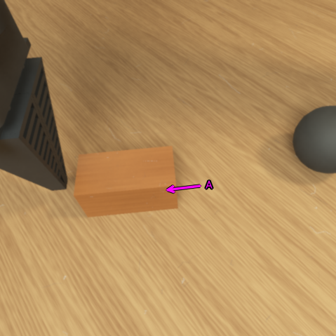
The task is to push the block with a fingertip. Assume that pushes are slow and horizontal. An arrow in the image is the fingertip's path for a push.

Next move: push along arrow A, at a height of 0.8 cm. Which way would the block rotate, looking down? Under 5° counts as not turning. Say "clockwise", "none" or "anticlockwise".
none
